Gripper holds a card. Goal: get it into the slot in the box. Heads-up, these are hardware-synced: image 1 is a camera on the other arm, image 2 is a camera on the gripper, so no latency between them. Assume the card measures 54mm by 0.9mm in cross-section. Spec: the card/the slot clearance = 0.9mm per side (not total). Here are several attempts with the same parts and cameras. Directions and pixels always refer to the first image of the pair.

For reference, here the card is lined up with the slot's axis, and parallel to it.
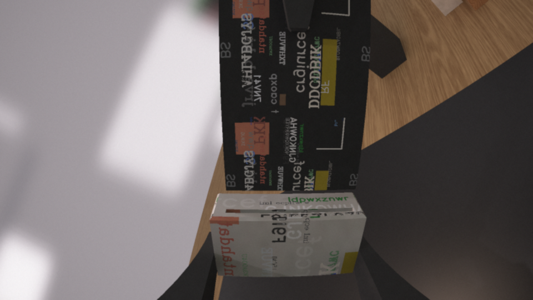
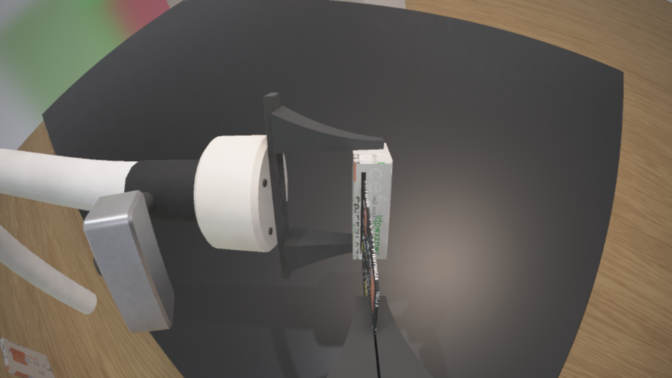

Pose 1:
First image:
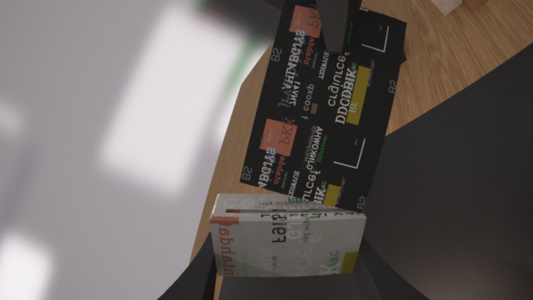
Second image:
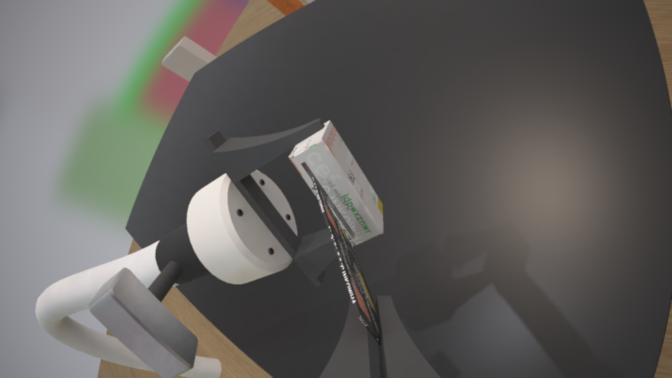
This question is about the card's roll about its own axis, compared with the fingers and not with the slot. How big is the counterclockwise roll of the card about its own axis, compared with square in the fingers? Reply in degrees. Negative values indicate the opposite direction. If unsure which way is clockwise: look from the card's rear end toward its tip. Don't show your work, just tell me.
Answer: 22

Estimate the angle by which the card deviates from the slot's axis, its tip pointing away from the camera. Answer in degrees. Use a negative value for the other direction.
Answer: -15

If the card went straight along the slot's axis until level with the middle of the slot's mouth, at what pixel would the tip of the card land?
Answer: (300, 211)
